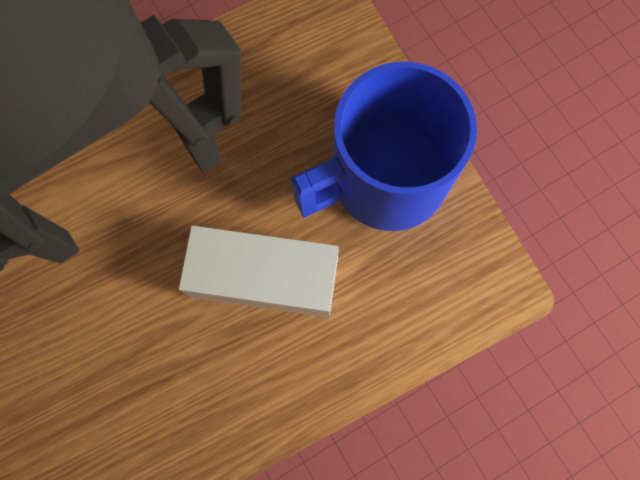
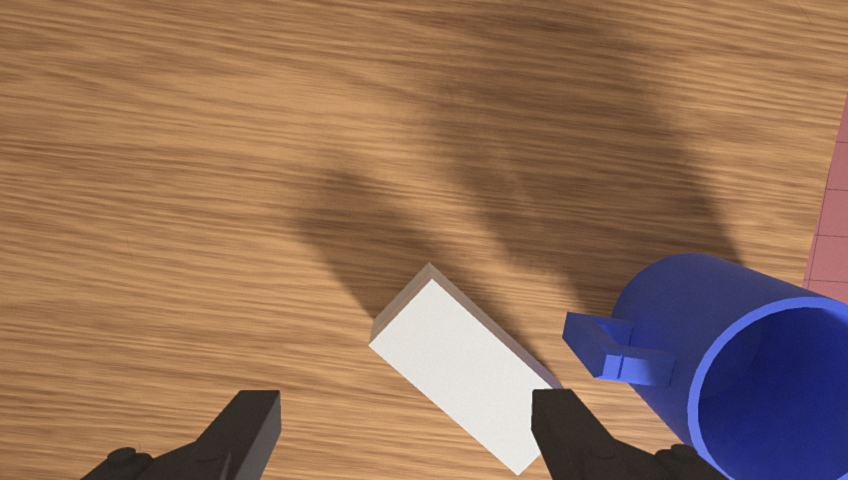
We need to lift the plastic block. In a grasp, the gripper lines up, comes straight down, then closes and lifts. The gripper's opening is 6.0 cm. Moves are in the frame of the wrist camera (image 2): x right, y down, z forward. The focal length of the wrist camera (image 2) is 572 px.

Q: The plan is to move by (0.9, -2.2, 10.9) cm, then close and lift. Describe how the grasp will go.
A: It slips out as the fingers close.

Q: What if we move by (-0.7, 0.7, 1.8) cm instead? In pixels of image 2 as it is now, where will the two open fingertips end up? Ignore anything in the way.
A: (273, 418) and (494, 416)

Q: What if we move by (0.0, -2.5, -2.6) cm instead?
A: (246, 322) and (556, 321)

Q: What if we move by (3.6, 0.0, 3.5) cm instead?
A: (429, 376) and (627, 376)

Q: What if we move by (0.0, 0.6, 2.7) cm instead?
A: (304, 404) and (514, 403)
